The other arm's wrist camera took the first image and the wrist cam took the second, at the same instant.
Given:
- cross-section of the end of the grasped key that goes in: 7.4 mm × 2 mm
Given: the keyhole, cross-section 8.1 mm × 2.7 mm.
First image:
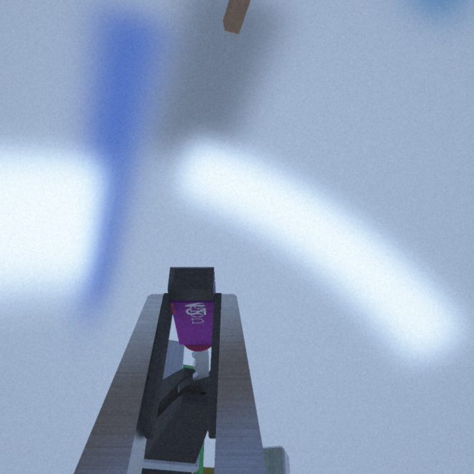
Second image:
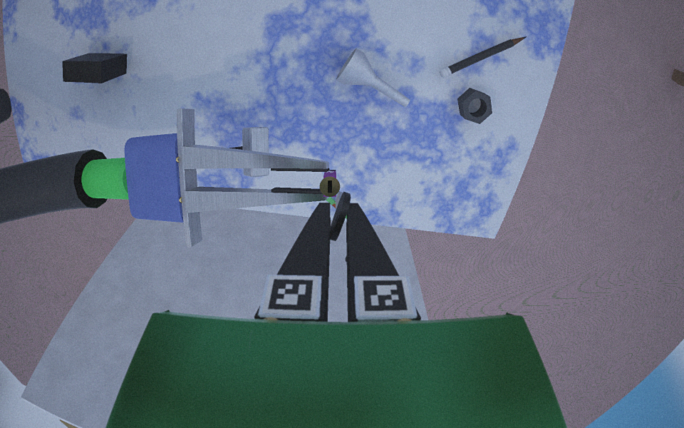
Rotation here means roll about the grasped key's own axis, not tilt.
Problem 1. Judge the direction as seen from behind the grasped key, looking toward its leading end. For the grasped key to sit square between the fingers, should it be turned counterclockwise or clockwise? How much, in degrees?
18.5° counterclockwise
